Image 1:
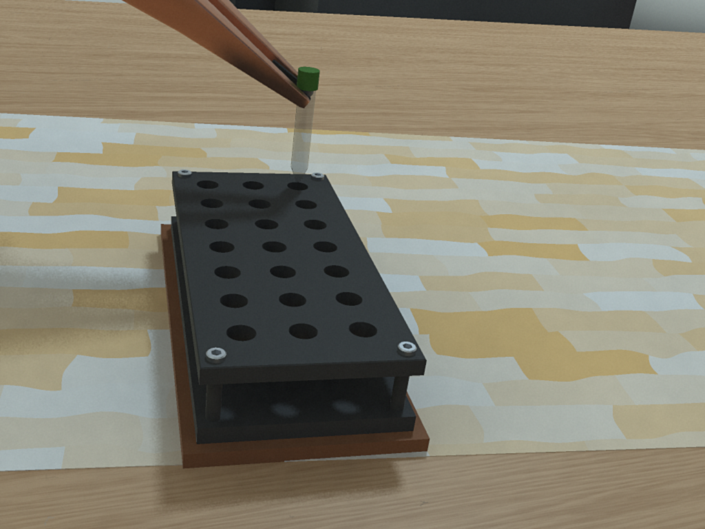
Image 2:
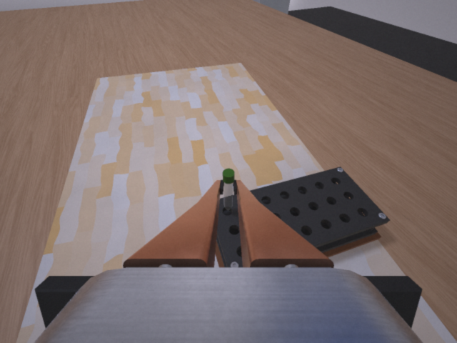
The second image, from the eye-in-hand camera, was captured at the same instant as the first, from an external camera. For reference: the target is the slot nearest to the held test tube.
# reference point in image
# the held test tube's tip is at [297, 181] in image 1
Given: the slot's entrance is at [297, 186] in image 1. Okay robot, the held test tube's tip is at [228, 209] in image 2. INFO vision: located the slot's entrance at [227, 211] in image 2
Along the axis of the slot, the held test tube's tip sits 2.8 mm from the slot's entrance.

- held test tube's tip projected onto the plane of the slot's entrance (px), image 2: [228, 211]
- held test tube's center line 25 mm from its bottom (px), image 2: [228, 194]
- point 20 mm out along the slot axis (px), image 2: [227, 199]
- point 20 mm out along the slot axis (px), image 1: [301, 146]
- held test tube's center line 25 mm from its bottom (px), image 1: [302, 130]

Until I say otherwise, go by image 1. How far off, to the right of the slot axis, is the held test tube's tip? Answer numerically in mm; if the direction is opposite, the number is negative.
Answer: -0.1
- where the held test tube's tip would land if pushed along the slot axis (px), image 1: [297, 186]
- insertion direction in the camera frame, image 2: [0.00, 0.67, 0.74]
